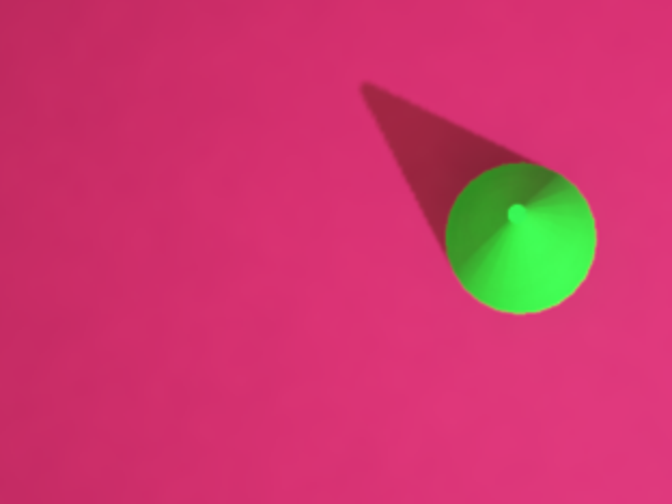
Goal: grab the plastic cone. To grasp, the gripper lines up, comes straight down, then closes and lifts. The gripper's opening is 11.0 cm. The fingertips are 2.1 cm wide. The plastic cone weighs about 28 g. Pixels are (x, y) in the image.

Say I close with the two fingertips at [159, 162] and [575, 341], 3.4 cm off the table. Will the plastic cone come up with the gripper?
No.
